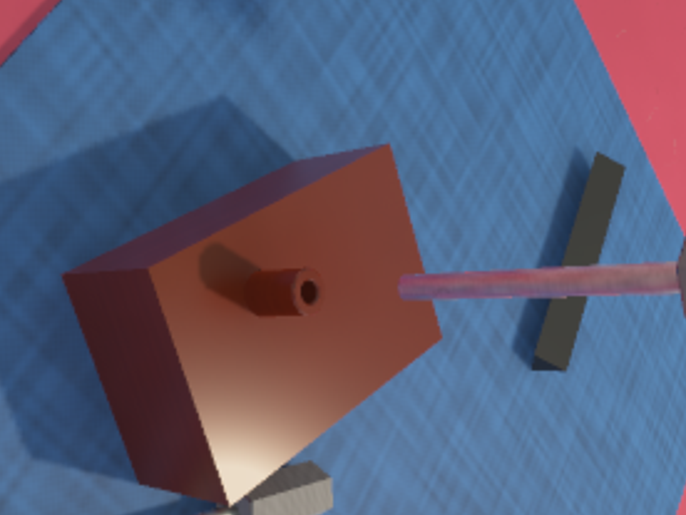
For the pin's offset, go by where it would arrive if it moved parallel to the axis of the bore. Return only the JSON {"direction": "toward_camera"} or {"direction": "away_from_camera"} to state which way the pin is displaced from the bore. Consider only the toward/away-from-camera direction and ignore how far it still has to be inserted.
{"direction": "toward_camera"}

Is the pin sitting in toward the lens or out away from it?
in
